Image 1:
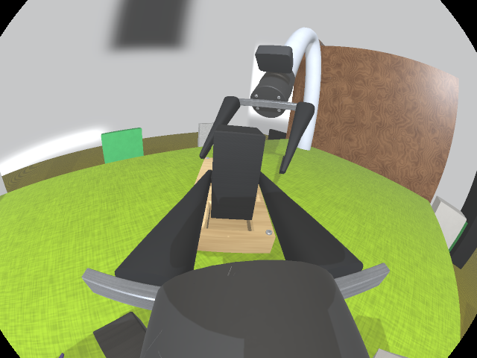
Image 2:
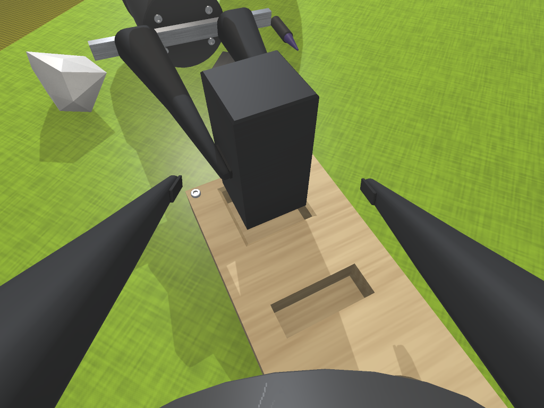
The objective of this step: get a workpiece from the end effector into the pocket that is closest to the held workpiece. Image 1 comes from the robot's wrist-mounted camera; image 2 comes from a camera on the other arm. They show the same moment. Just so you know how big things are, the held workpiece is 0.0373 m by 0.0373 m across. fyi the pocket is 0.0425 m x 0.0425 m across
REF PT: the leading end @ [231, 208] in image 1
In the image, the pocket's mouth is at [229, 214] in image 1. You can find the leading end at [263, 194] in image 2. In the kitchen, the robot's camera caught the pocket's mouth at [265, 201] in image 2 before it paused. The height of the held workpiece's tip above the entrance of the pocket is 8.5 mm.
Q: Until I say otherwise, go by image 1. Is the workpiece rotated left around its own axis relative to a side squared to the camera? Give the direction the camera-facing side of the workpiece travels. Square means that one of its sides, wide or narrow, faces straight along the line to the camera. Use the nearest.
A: no
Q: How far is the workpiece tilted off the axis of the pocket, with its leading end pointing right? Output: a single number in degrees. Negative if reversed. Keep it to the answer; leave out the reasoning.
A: 0
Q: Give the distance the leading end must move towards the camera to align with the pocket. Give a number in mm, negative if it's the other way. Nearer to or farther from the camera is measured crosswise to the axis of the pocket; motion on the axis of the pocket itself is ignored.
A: 0.3
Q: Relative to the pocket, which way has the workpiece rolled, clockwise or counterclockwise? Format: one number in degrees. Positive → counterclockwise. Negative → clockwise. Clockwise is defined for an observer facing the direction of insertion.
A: 0
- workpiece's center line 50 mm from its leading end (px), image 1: [235, 160]
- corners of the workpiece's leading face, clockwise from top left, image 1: [214, 197], [247, 199], [250, 220], [212, 218]
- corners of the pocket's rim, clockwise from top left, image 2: [221, 189], [280, 167], [312, 214], [248, 242]
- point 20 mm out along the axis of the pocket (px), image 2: [264, 181]
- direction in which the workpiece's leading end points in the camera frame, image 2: [0.01, 0.58, 0.82]
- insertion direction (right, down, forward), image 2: [0.02, 0.58, 0.82]
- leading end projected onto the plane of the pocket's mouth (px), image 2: [263, 202]
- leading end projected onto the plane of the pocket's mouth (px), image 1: [230, 214]
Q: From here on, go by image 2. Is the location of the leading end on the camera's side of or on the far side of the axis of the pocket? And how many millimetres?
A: camera's side, 0.7 mm
